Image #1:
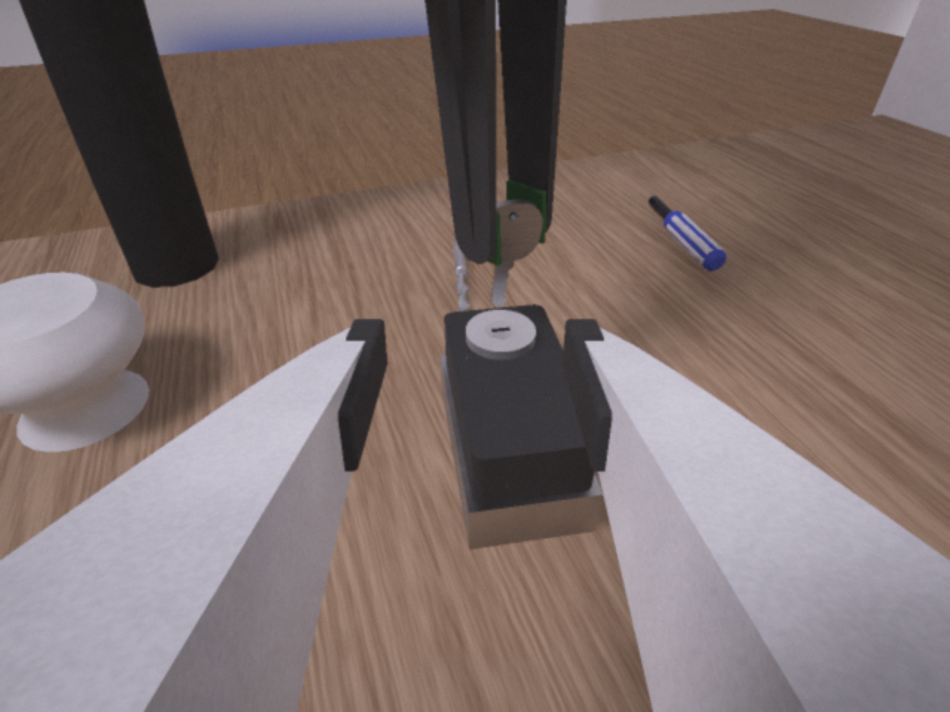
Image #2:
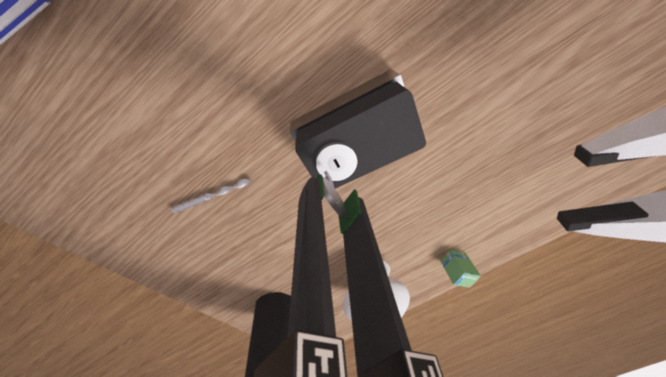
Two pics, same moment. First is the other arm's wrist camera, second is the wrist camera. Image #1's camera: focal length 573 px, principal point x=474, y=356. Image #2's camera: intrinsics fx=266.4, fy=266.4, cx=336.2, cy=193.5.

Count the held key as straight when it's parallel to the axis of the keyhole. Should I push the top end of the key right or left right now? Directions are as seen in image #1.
Left
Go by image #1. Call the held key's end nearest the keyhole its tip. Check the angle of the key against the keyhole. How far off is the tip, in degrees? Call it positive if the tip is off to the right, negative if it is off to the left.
-5°
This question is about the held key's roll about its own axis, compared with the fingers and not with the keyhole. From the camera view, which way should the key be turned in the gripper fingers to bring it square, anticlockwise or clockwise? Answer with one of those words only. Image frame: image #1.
anticlockwise
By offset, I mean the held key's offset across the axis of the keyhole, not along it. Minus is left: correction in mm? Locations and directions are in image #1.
1.2 mm
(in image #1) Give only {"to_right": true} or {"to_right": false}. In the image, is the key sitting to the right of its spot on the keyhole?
{"to_right": false}
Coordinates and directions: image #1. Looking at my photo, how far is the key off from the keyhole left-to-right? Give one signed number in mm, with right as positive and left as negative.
-1.2 mm
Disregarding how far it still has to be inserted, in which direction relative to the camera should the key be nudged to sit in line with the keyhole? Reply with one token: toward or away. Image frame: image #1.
toward
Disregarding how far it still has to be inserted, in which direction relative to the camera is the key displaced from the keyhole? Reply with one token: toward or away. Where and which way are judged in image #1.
away
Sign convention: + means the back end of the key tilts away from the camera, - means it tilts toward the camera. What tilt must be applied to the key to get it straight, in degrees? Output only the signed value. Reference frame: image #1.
+4
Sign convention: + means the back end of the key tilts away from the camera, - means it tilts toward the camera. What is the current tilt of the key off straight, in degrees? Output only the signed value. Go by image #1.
-4
